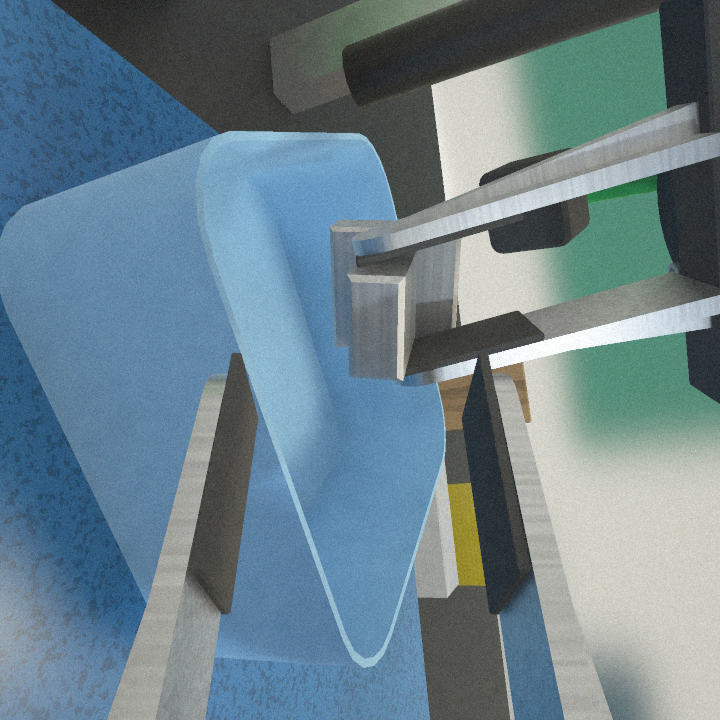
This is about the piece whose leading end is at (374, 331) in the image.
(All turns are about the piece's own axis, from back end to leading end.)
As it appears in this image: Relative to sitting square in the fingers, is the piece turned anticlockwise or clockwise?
Clockwise
